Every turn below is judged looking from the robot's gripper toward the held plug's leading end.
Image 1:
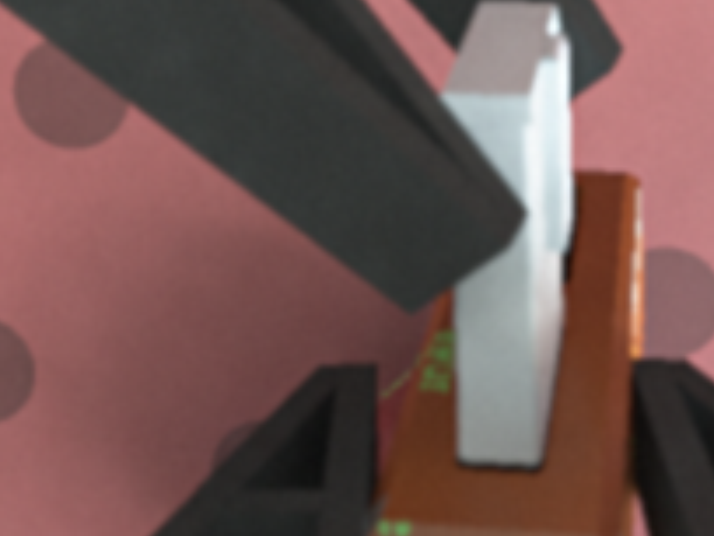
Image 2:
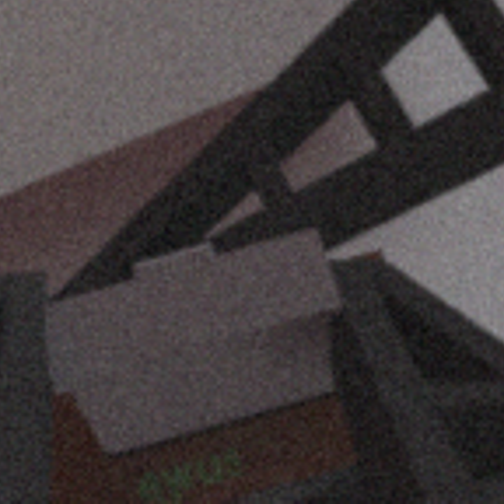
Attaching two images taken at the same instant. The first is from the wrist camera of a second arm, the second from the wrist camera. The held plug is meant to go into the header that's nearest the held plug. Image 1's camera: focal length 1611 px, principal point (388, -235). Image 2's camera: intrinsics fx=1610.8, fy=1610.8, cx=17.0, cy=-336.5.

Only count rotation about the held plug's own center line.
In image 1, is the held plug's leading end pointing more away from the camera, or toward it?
away
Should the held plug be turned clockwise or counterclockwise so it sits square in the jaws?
clockwise
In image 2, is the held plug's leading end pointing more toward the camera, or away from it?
away
